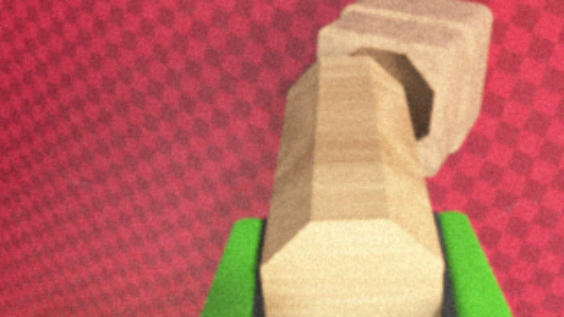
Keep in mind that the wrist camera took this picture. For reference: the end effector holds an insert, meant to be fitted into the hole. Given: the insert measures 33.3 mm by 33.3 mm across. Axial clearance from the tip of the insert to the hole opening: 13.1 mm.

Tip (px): [346, 109]
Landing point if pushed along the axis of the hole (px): [362, 95]
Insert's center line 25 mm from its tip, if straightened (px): [311, 141]
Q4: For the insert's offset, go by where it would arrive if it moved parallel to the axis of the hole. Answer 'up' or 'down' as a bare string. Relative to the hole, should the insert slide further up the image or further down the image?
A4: down
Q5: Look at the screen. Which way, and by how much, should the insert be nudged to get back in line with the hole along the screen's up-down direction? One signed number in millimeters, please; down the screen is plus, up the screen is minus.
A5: +1.8 mm
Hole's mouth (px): [378, 102]
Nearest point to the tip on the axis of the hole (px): [363, 117]
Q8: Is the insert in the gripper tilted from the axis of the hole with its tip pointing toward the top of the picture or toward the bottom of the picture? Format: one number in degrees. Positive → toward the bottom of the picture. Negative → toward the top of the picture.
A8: -1
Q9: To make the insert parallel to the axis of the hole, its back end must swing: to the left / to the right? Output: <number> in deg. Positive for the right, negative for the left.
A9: -22
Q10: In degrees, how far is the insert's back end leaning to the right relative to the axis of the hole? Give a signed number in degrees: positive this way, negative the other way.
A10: 22
